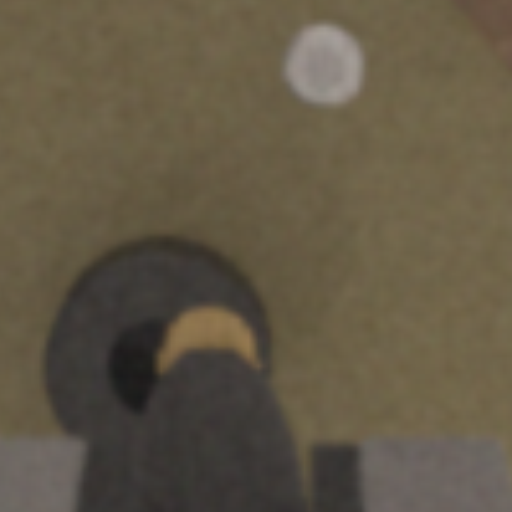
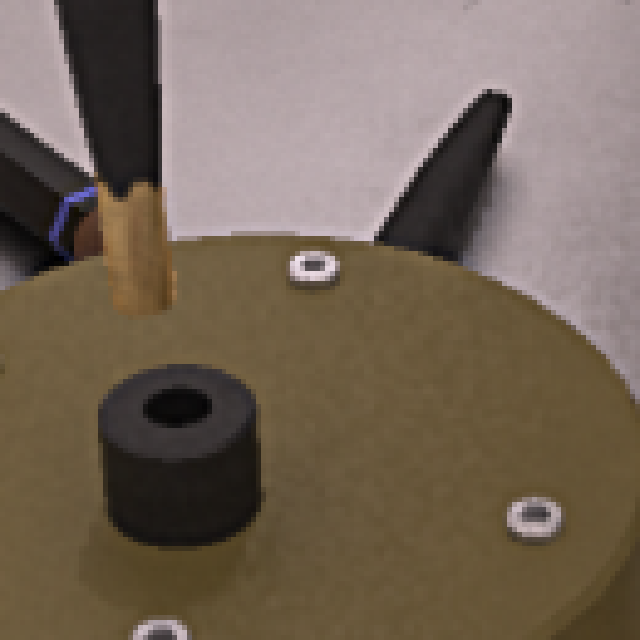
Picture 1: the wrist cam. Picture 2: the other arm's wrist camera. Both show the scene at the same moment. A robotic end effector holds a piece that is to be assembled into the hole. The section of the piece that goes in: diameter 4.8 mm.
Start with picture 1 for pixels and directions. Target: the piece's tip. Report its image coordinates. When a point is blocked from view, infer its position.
x=208, y=353
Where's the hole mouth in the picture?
x=156, y=368
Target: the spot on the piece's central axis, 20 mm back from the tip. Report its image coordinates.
x=212, y=432
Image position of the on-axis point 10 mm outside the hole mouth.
x=150, y=396
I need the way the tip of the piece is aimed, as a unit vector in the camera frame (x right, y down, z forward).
[-0.06, -0.06, 1.00]
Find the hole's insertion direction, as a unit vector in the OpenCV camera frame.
[-0.03, -0.02, 1.00]
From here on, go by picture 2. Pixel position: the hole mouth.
x=177, y=407
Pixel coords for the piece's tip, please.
x=144, y=300
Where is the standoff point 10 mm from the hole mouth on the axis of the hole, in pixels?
x=170, y=300
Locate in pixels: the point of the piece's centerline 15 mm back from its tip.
x=121, y=124
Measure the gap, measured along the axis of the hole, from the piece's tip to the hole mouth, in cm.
1.25
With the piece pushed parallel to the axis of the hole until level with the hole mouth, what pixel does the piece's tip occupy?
x=154, y=435
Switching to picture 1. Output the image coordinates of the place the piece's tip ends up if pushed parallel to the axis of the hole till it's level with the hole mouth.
x=213, y=320
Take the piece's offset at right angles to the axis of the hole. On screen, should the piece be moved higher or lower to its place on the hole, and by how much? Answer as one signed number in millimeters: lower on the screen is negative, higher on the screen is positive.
-2.6 mm
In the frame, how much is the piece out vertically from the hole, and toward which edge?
2.6 mm, toward the top edge
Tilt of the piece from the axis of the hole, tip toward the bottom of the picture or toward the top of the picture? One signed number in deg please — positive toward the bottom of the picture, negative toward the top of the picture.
-2
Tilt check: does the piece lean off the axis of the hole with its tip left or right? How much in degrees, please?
2 degrees left
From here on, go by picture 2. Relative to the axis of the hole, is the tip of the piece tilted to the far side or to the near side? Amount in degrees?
1 degree to the near side
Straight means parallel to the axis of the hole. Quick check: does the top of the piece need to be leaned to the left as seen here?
No.
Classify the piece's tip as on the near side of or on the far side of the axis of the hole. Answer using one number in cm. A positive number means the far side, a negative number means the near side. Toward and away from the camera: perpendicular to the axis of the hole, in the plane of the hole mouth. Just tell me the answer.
-0.35
